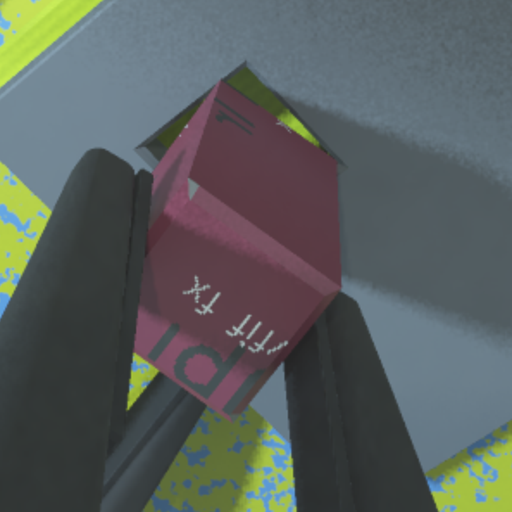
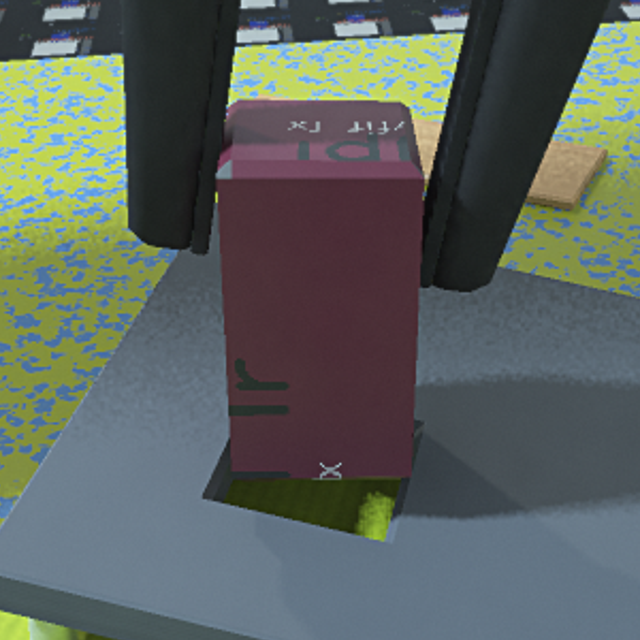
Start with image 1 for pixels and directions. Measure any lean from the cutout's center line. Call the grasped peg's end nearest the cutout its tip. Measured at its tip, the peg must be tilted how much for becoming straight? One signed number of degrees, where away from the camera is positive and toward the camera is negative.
-9°

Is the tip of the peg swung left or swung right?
It's swung right.

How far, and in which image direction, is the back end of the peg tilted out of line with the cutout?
2° to the left

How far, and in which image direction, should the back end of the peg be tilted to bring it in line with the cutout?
2° to the right

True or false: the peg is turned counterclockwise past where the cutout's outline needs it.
True

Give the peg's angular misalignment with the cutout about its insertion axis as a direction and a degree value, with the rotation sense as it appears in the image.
anticlockwise 14 deg
